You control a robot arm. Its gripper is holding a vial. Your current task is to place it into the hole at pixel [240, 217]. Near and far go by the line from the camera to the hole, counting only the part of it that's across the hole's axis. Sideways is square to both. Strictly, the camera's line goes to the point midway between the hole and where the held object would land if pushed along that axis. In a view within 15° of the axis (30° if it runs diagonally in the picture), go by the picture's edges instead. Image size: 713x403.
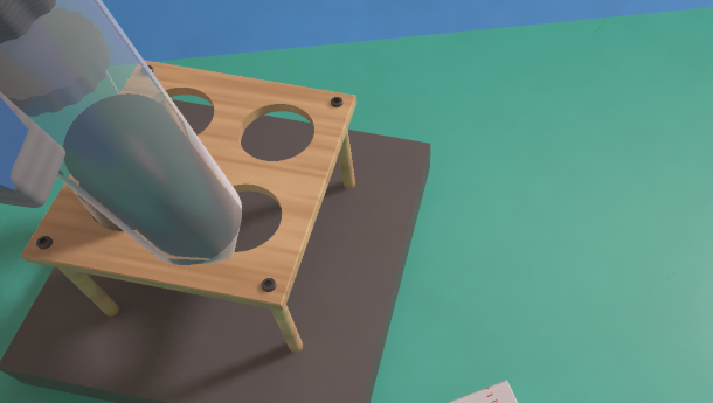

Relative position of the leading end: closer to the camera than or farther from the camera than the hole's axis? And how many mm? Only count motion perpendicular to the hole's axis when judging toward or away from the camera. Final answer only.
Closer, 18.4 mm
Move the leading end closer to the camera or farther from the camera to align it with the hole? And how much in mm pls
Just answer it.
Farther, 18.4 mm
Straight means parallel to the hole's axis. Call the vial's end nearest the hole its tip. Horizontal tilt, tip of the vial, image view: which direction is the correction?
Left
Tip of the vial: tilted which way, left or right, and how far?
7° to the right
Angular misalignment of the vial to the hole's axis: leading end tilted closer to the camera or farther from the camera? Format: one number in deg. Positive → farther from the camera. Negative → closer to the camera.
7
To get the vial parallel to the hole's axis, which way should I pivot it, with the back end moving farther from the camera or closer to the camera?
Farther
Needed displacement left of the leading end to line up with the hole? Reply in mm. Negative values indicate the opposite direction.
-8.7
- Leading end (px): (223, 251)
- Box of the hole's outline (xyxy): [198, 184, 281, 252]
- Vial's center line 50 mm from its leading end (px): (137, 160)
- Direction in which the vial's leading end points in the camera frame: [0.02, 0.33, 0.95]
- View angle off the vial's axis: 29°
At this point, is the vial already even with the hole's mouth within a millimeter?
No
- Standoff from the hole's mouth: 12.7 mm
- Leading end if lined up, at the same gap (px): (229, 192)
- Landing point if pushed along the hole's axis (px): (234, 273)
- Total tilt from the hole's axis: 10°
